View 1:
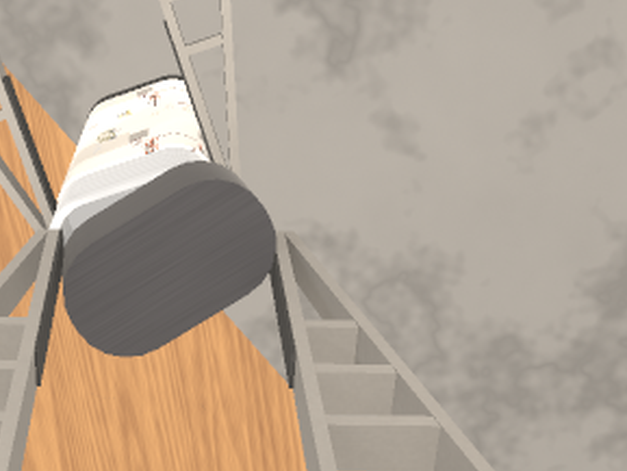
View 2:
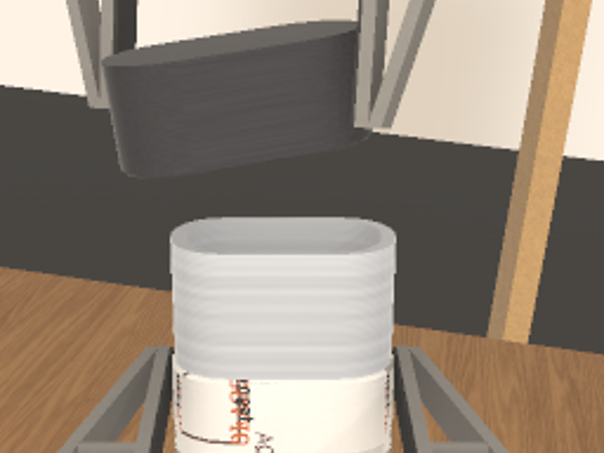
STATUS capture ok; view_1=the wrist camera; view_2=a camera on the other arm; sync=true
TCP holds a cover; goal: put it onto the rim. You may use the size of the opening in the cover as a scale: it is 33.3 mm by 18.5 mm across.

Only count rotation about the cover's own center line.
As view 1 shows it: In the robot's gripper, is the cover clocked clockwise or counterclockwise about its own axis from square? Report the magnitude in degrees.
Counterclockwise, 31°

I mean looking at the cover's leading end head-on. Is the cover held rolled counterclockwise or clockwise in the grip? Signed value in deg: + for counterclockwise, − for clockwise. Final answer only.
-31

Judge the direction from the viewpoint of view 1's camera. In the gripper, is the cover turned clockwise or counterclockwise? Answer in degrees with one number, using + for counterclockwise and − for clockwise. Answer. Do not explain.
31
